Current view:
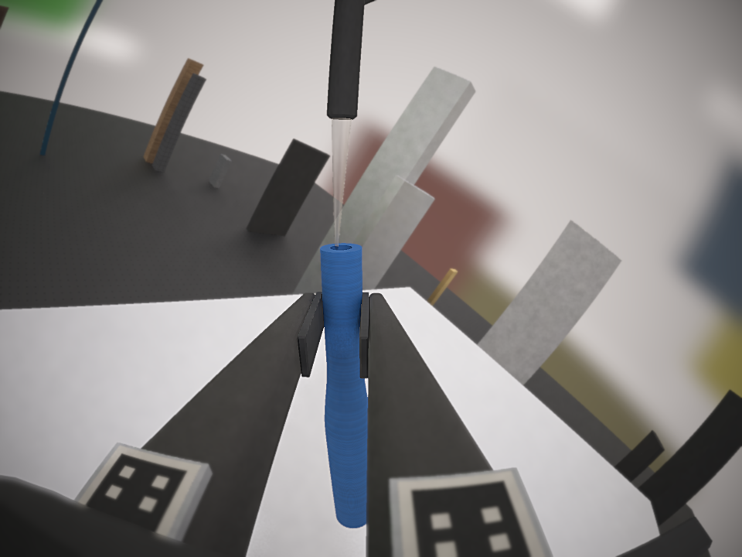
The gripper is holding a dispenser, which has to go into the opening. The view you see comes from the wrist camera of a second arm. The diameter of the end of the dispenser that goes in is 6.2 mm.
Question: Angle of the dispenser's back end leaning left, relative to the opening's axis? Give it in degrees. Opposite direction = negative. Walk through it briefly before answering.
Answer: Tip at [336, 245]
50 mm back along its center line: [343, 92]
If it were straight, that would be at [334, 94]
The difference has a component of 8.3 px right
At about 3.2 px/mm, that's 8.3 / 3.2 = 2.6 mm
Its back end leans asin(2.6 / 50) = 3° that way, so its tip points left
=> -3

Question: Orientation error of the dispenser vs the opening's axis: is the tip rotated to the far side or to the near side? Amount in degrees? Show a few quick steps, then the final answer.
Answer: If it were straight, the dispenser would be seen about 77° from end-on
It's seen about 74° from end-on
Its back end leans 77 - 74 = 3° to the near side, so its tip points to the far side
=> far side, 3°

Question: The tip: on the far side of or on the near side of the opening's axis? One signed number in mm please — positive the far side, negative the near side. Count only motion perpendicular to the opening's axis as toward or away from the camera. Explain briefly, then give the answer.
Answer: Tip at [336, 245], opening at [341, 247]
Gap along the axis ≈ 0.2 mm
Pushed straight in, it lands at [336, 246]
Its miss has a component of 1.3 px to the far side
Scale that way ≈ 0.68 px/mm
Offset = 1.3 / 0.68 = 1.9 mm
=> 1.9

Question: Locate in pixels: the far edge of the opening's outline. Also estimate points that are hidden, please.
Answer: [340, 245]

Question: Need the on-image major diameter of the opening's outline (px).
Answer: 22 px

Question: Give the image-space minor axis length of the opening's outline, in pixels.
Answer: 5 px

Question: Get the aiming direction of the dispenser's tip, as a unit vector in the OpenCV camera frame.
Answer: [-0.06, 0.93, 0.37]

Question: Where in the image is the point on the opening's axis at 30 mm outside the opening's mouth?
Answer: [339, 154]
